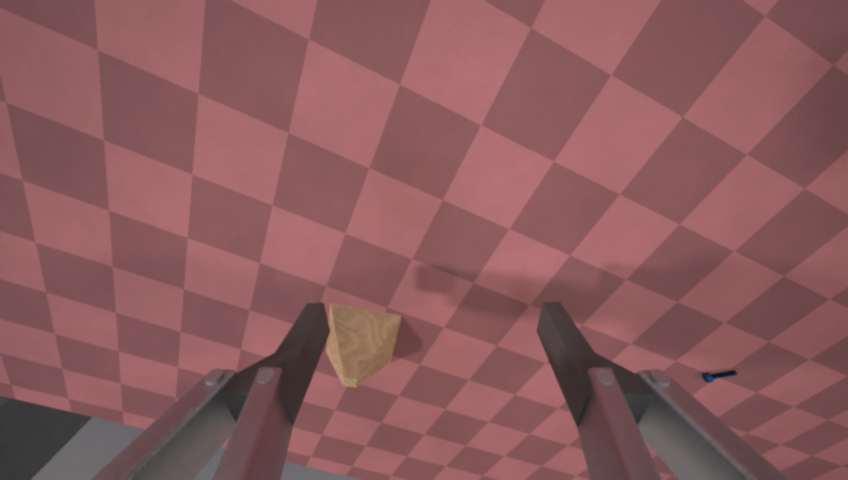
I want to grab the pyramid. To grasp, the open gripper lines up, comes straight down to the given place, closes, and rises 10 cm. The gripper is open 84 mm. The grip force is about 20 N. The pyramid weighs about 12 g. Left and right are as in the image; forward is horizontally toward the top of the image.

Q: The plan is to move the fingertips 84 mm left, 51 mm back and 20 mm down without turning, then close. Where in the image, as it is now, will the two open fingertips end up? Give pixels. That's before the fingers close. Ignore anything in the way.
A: (199, 360) and (353, 361)

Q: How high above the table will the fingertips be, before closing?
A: 19 mm

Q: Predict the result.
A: A finger hits the pyramid on the way in.

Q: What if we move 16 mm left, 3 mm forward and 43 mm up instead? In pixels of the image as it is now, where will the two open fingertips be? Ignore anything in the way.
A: (219, 421) and (530, 423)
